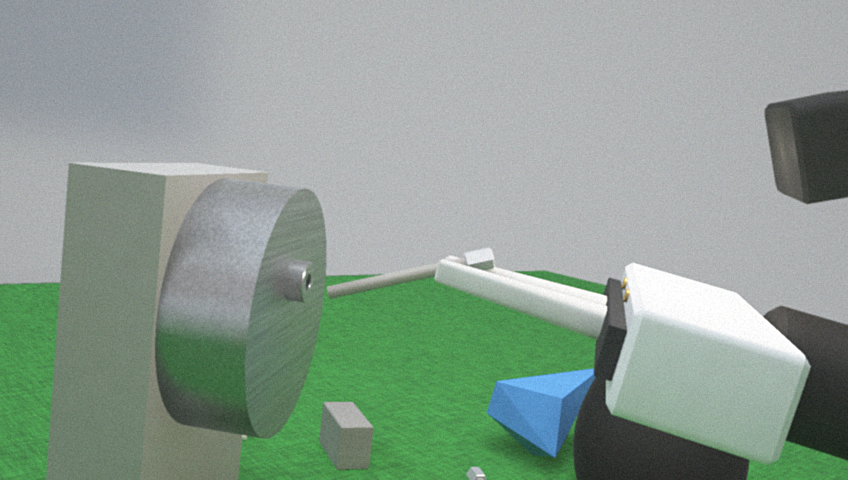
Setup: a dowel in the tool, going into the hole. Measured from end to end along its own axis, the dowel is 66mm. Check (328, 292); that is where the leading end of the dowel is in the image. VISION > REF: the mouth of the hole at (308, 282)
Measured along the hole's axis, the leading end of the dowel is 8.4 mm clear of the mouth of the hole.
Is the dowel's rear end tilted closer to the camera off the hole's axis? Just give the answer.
no
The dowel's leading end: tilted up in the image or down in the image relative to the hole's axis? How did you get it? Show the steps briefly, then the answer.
Leading end at (328, 292)
50 mm back along its center line: (452, 266)
If it were straight, that would be at (453, 311)
The difference has a component of 44.8 px up in the image
At about 2.56 px/mm, that's 44.8 / 2.56 = 17.5 mm
Its rear end leans asin(17.5 / 50) = 20° that way, so its leading end points down in the image
So: down
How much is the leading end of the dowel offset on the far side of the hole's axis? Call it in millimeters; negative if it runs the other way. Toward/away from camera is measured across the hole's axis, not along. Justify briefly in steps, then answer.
Leading end at (328, 292), hole at (308, 282)
Gap along the axis ≈ 8.4 mm
Pushed straight in, it lands at (308, 289)
Its miss has a component of 0.9 px farther from the camera
Scale that way ≈ 0.66 px/mm
Offset = 0.9 / 0.66 = 1.4 mm
So: +1.4
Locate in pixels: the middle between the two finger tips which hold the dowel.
(440, 267)
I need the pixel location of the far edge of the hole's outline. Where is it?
(310, 282)
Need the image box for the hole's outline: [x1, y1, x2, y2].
[305, 273, 310, 291]
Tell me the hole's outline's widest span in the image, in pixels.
17 px
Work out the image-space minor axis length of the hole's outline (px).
5 px
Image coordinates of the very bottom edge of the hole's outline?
(307, 291)
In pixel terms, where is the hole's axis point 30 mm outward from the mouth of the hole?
(382, 293)
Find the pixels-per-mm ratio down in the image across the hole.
2.5
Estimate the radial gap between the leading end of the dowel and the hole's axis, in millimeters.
3.2 mm
